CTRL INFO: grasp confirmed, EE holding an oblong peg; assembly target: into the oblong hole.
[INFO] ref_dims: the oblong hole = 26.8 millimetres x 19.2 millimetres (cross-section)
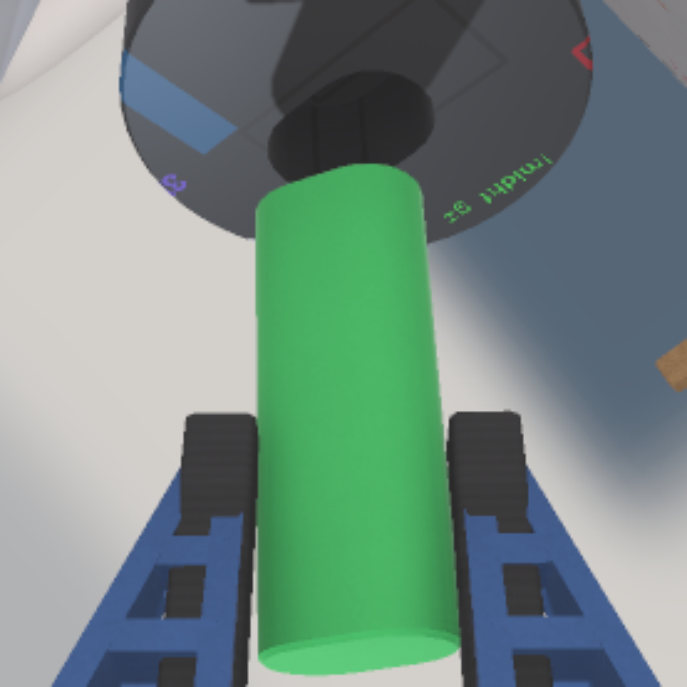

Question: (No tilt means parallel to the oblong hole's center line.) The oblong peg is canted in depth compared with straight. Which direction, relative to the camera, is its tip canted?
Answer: Toward the camera
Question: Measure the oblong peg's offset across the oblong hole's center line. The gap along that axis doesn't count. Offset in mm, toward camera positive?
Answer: 2.4 mm
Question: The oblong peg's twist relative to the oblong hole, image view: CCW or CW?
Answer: CW
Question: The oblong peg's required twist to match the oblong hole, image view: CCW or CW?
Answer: CCW
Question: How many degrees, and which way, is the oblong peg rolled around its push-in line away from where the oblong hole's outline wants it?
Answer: 18° clockwise.
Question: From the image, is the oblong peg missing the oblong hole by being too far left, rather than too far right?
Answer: Yes
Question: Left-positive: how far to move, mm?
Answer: -2.4 mm
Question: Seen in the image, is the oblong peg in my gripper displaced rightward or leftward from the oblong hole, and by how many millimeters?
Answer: Leftward, 2.4 mm
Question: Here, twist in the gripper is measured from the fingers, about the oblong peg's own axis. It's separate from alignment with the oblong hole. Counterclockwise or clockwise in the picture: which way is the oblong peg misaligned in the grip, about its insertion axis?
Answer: counterclockwise
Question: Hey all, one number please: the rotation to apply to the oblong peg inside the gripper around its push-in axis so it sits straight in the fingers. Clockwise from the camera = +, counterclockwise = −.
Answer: 25°
